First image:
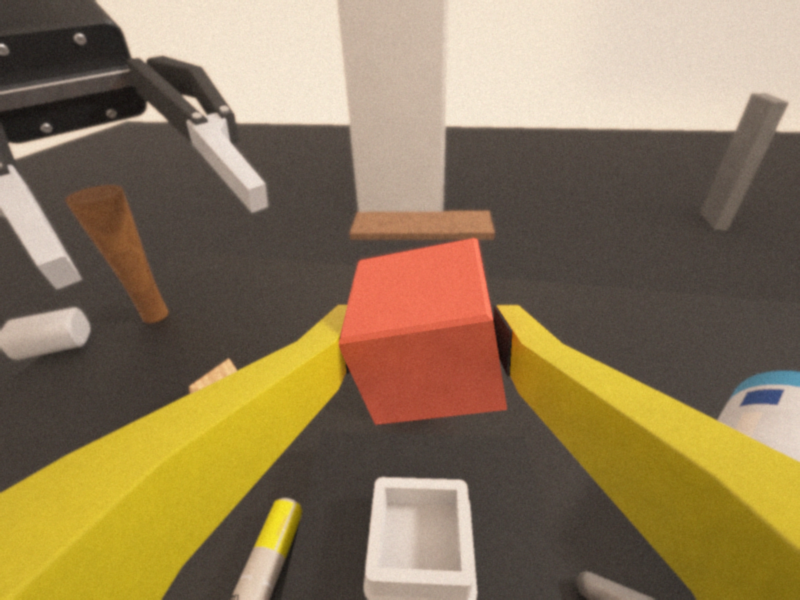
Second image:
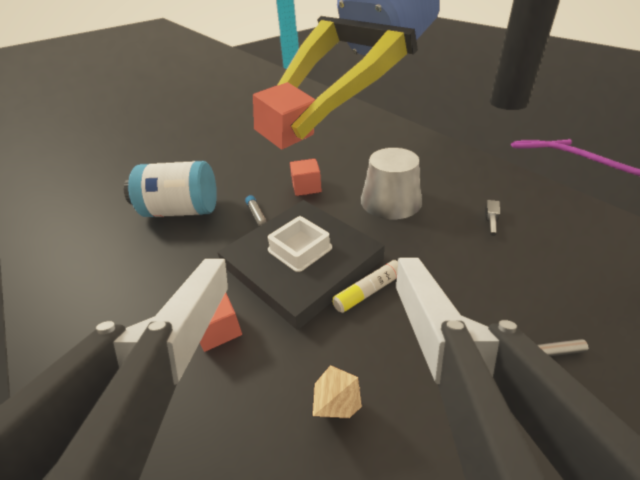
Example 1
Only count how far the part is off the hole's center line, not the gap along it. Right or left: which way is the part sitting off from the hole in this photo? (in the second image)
left

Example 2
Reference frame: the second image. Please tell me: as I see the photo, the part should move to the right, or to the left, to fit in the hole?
To the right

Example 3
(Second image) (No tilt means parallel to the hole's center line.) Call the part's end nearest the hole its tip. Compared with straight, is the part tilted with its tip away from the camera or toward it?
It's tilted with its tip away from the camera.

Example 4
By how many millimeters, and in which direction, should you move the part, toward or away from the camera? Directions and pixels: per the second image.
6.4 mm toward the camera

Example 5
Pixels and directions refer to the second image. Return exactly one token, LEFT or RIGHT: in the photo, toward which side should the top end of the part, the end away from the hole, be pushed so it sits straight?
LEFT

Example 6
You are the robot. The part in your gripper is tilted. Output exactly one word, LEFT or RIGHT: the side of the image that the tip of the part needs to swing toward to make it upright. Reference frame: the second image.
RIGHT
